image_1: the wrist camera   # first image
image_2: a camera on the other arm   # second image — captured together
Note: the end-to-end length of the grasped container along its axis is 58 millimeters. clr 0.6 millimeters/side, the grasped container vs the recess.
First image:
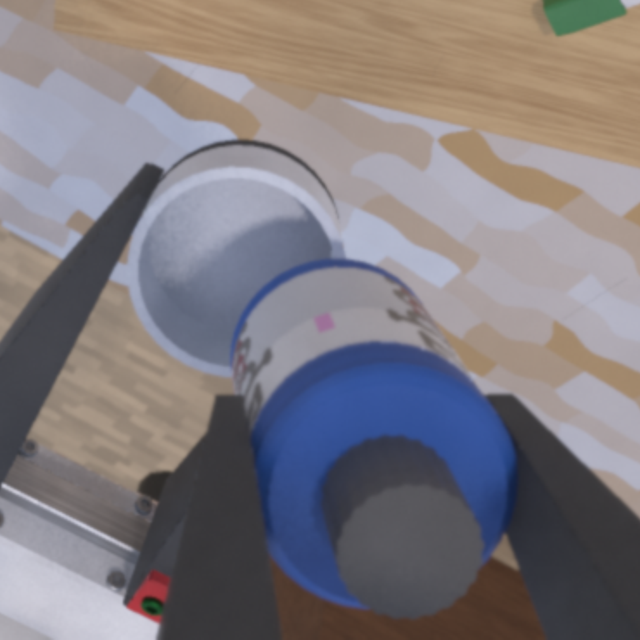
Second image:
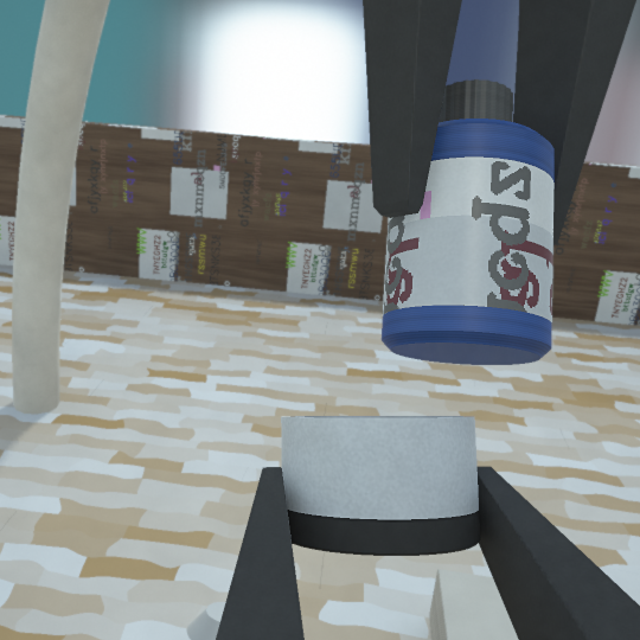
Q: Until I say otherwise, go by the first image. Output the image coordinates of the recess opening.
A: [236, 274]

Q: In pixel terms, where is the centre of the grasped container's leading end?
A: [331, 352]

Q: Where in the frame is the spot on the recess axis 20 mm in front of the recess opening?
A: [231, 315]

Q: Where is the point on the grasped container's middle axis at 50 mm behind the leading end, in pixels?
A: [395, 515]

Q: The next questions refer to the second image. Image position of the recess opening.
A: [375, 416]

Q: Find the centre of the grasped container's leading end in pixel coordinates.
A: [463, 354]

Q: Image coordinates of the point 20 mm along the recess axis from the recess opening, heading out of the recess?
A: [373, 320]

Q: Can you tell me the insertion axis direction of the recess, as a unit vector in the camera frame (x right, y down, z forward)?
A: [0.00, 0.99, -0.15]

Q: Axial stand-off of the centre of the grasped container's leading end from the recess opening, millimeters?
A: 12.7 mm

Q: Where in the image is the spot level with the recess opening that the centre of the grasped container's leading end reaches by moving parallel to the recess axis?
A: [466, 416]

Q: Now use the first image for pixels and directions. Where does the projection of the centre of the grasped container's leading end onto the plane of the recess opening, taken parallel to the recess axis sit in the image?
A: [328, 324]

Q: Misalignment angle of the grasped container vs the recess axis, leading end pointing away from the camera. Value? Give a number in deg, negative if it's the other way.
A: +0.1

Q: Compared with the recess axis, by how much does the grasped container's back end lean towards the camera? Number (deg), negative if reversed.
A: +0.1

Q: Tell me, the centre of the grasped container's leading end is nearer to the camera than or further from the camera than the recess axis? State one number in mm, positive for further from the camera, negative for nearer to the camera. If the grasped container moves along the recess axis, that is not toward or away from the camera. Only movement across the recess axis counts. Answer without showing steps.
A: +9.0

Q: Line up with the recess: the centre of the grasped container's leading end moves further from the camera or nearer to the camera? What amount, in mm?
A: Nearer, 9.0 mm

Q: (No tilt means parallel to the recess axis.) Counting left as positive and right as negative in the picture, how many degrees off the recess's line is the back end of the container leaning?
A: -6.4°

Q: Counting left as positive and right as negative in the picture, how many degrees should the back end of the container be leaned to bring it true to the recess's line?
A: 6.4°
